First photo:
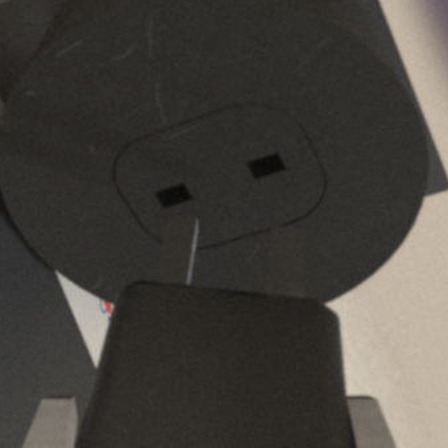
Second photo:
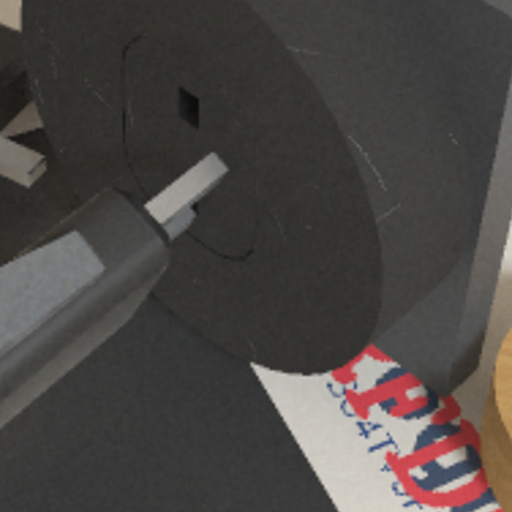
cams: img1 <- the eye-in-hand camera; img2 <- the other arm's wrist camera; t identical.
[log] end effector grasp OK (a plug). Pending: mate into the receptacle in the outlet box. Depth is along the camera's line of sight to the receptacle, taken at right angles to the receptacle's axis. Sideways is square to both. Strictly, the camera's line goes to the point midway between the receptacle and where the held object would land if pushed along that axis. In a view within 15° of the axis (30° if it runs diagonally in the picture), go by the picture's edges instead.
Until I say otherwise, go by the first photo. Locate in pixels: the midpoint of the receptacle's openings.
[219, 181]
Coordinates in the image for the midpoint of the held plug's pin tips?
[234, 225]
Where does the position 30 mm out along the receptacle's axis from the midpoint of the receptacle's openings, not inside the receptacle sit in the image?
[215, 317]
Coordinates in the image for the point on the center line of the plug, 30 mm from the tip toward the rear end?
[220, 381]
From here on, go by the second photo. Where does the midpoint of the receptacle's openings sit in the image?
[188, 151]
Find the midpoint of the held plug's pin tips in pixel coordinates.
[201, 189]
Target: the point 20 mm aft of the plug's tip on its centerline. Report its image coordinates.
[117, 257]
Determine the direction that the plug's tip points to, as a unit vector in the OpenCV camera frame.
[0.66, -0.53, 0.53]
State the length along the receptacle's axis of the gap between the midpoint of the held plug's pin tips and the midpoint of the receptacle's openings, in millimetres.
4.8 mm
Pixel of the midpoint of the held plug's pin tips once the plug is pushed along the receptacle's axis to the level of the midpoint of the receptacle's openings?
[220, 176]
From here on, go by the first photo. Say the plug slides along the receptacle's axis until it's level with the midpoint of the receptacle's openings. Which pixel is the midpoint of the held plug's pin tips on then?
[234, 207]
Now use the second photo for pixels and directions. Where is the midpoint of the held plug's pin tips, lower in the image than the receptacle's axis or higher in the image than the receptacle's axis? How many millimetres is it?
lower, 6.9 mm
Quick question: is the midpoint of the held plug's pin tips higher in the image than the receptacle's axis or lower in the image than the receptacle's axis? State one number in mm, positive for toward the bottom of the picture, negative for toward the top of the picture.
6.9
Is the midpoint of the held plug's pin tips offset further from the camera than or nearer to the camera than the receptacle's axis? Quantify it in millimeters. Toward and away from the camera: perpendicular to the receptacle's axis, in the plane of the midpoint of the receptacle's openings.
nearer, 4.6 mm
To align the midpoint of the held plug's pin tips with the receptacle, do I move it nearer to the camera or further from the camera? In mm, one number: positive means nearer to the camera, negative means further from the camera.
-4.6
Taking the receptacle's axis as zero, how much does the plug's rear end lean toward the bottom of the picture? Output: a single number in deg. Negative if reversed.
3
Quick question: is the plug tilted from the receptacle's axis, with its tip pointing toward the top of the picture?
yes
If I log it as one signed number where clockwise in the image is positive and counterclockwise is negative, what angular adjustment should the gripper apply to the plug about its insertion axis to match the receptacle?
-25°
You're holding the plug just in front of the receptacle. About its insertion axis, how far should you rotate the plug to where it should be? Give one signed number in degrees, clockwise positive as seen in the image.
-25°
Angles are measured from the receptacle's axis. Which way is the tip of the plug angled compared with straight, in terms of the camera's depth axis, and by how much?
Toward the camera, 4°
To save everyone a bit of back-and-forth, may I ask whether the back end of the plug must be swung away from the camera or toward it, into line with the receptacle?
Toward
